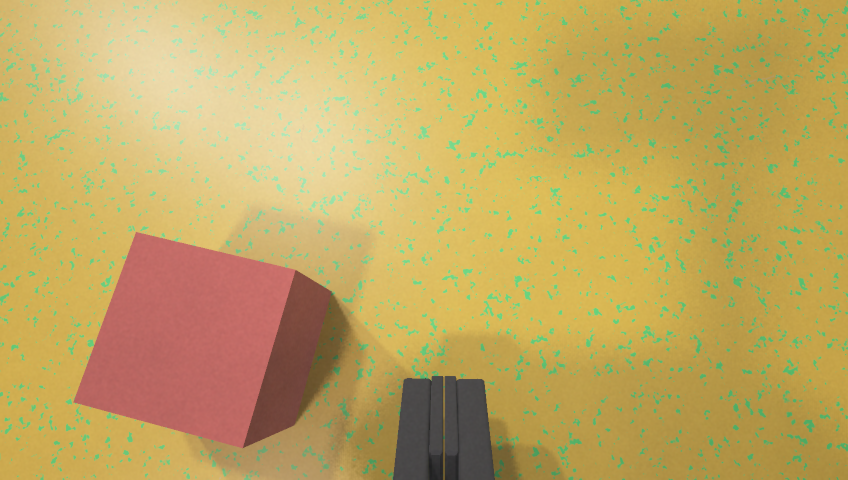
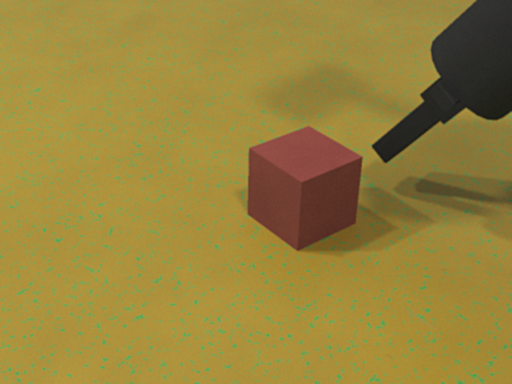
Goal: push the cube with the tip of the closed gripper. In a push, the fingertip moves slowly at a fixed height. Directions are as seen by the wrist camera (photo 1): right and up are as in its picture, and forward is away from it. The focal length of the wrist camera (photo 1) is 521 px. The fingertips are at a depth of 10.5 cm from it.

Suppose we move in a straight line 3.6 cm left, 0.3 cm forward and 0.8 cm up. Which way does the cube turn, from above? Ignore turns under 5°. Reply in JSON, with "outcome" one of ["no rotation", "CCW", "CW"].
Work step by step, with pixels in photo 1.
The push goes from (443, 394) to (270, 349).
In photo 1, it goes mostly left.
The center of mass is at (223, 338).
The push's line passes through the center of mass.
Pushing left, through the center of mass, slides it with almost no turn.
Answer: {"outcome": "no rotation"}
